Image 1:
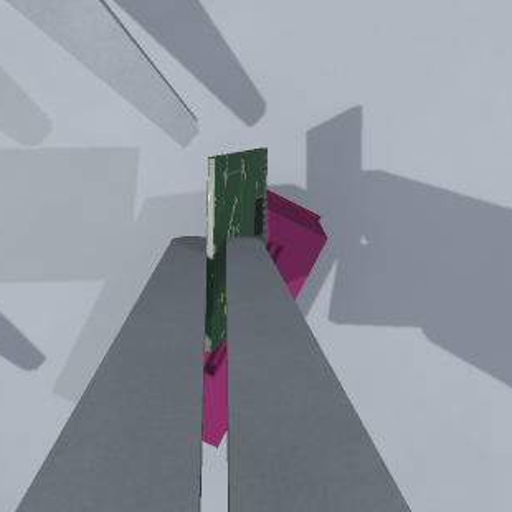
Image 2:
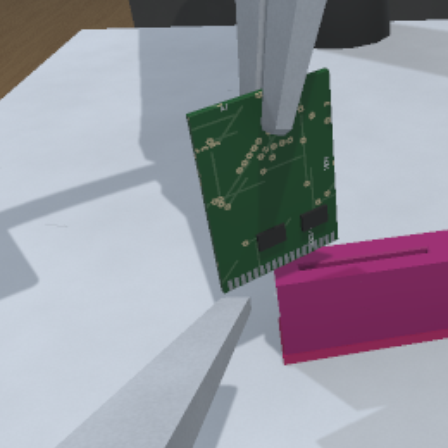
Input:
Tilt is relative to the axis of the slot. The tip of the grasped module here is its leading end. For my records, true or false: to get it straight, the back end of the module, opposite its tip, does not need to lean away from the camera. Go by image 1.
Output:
False
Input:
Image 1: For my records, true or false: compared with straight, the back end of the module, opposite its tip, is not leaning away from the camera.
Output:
True
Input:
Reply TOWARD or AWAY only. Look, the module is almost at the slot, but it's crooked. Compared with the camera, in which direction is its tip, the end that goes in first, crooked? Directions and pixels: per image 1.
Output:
AWAY
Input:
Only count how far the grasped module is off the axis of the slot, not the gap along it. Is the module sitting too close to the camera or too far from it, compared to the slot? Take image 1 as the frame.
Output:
Too close
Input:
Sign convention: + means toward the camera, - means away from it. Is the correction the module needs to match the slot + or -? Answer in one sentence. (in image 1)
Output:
The correction is -.
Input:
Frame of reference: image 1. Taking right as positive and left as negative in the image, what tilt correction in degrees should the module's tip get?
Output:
-12.3°
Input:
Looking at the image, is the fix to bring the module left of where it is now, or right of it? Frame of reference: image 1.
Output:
The fix is to bring it left.
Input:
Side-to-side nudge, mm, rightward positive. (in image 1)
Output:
-9.0 mm
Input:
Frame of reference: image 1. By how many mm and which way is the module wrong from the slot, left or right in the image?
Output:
9.0 mm right
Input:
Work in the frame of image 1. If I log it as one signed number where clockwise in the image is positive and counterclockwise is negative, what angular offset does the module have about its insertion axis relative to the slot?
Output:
-25.7°
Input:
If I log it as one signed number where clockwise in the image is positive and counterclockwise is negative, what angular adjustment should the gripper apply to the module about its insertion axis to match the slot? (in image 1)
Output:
25.7°
